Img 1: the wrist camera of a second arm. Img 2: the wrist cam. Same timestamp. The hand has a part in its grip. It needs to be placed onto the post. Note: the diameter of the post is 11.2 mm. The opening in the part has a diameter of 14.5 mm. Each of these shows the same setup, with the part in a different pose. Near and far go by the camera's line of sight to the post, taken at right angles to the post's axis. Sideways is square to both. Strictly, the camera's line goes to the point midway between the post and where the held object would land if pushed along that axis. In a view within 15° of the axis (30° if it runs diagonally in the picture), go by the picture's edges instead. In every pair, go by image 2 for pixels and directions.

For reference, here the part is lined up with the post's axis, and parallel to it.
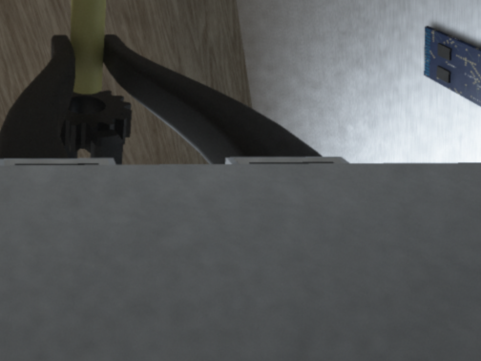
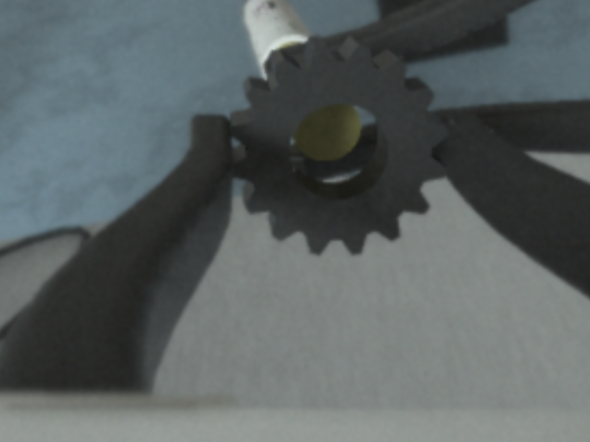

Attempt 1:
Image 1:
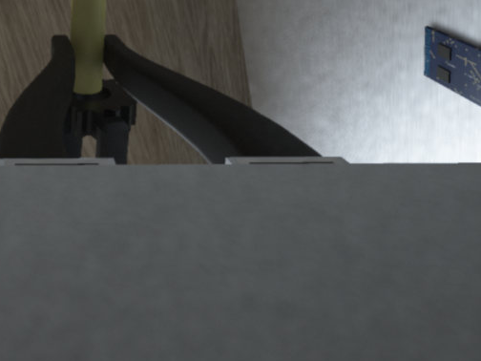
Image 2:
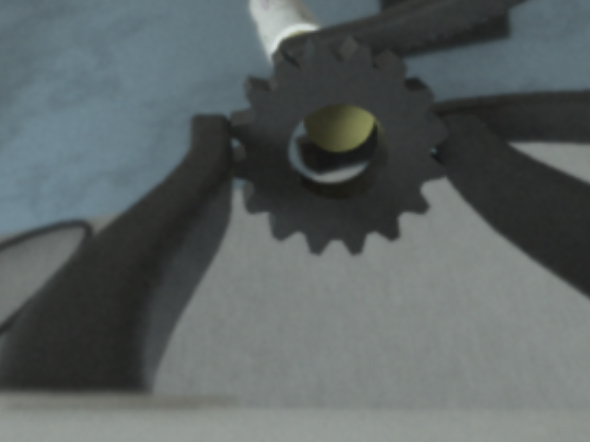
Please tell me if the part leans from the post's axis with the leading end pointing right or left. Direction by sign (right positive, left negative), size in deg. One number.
0
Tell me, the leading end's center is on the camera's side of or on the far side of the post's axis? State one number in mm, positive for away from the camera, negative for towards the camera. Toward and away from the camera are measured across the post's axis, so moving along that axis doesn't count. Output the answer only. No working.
1.5
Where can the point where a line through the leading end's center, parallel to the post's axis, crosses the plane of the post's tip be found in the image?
(328, 132)
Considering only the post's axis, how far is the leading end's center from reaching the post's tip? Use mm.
2.8 mm

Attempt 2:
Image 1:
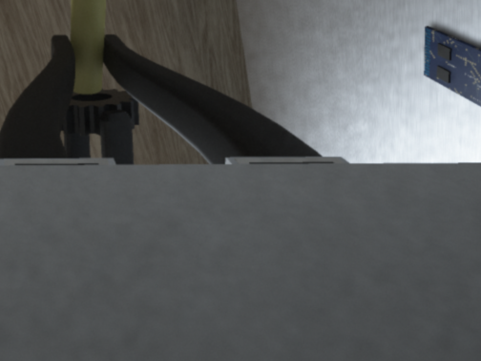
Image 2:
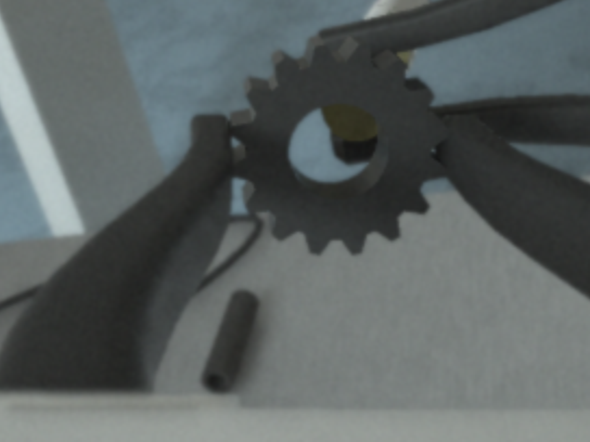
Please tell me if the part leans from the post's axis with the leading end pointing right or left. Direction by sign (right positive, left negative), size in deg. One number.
-14
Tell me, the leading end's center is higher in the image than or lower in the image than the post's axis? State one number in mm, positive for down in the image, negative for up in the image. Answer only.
3.8
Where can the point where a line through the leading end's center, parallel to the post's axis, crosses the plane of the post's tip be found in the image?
(335, 129)
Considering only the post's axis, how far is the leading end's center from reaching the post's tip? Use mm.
5.4 mm

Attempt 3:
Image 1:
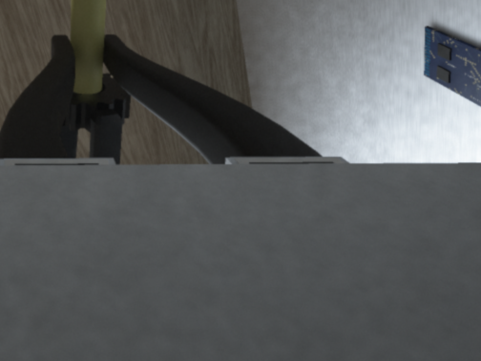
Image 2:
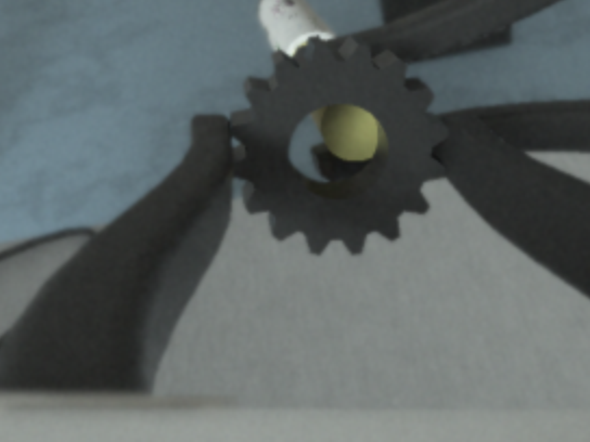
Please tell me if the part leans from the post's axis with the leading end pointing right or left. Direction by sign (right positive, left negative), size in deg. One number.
0
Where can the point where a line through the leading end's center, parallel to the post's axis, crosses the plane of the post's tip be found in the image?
(329, 134)
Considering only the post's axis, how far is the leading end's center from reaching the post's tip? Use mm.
1.4 mm

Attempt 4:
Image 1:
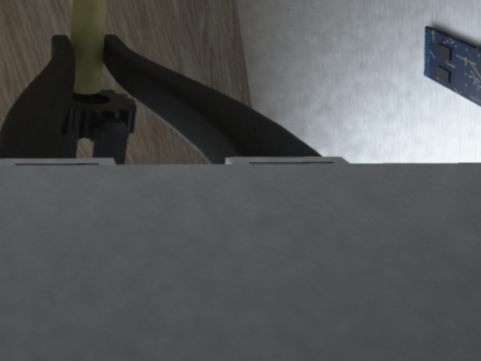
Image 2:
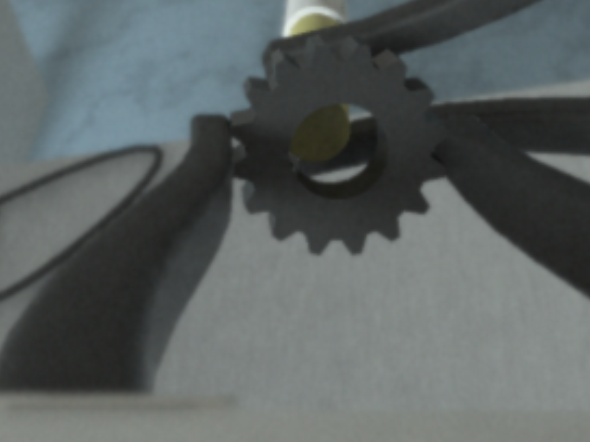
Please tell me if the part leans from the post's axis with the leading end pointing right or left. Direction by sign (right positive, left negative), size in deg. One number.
-7
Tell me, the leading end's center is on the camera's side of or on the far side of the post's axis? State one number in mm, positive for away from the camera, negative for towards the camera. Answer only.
0.4
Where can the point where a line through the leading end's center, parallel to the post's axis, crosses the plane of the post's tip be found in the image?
(330, 131)
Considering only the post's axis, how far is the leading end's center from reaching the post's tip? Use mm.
2.6 mm

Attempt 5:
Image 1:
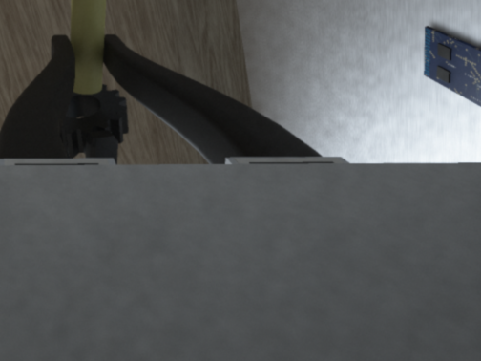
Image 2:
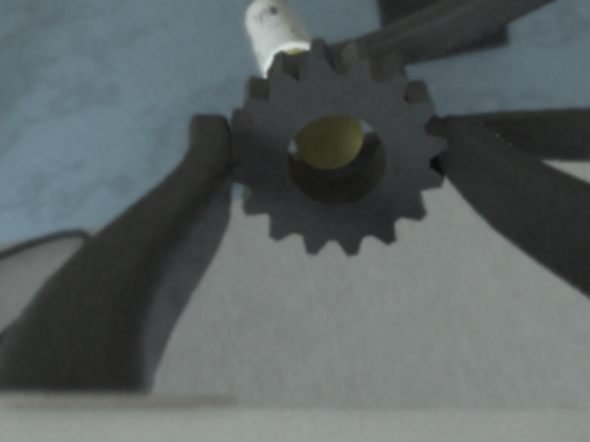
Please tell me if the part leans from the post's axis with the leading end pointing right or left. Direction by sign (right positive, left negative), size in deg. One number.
8
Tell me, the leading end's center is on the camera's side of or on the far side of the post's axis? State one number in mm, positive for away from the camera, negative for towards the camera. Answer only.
-1.6
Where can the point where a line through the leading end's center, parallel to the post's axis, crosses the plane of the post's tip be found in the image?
(328, 125)
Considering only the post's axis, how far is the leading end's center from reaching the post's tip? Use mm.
6.8 mm
